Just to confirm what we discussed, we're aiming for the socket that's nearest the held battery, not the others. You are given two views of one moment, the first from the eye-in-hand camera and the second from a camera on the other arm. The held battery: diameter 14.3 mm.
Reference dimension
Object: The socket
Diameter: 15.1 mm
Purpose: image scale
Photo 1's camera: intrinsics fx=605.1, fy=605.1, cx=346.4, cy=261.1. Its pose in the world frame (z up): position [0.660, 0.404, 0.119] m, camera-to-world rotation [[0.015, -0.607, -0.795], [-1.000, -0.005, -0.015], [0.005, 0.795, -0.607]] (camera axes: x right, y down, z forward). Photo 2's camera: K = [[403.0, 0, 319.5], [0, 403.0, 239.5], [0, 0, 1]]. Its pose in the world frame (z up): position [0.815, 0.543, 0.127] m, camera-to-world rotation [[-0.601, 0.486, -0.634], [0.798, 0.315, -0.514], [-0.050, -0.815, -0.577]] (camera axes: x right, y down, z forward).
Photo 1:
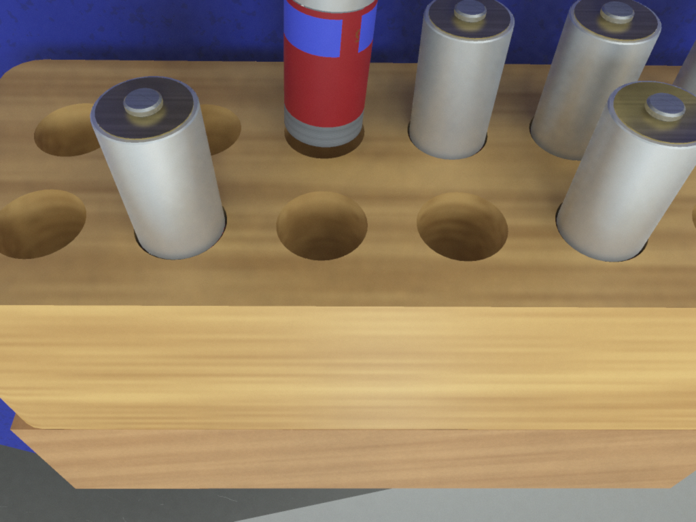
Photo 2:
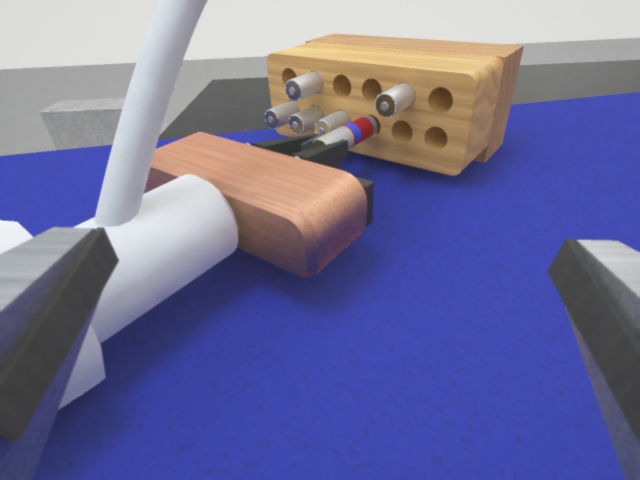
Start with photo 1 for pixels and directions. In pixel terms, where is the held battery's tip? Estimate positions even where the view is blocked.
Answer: (323, 122)
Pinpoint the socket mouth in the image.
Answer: (324, 131)
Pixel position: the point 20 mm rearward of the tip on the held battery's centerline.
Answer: (329, 21)
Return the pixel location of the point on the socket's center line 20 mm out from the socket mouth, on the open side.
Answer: (322, 35)
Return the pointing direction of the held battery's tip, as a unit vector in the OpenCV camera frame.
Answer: [-0.08, 0.61, 0.79]
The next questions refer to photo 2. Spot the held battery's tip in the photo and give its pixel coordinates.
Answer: (368, 125)
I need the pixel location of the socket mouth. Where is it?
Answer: (370, 125)
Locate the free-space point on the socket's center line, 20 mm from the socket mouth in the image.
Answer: (354, 135)
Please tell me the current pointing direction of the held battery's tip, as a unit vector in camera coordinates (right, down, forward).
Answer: [0.65, -0.47, 0.60]
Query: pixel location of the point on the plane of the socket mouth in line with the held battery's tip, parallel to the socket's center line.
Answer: (371, 124)
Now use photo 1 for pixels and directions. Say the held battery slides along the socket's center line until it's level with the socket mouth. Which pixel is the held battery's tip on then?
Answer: (323, 135)
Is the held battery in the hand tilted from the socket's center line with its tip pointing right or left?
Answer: Left
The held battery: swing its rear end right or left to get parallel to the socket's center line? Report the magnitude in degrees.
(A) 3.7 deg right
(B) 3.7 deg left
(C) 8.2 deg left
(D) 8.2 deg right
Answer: B
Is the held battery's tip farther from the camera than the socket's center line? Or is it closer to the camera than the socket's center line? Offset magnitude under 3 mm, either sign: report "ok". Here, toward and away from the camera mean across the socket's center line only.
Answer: ok
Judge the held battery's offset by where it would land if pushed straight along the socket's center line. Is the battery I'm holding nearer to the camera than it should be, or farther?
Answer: It's nearer than it should be.
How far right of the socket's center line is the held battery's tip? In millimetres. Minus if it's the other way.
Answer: 0
